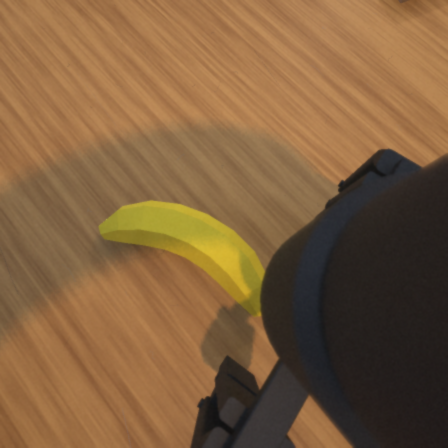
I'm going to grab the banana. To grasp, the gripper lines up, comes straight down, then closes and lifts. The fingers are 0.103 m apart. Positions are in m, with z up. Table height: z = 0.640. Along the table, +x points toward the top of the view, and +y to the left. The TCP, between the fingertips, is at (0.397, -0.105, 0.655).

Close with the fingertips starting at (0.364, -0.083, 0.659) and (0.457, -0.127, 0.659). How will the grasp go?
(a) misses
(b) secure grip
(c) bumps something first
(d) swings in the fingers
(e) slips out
e
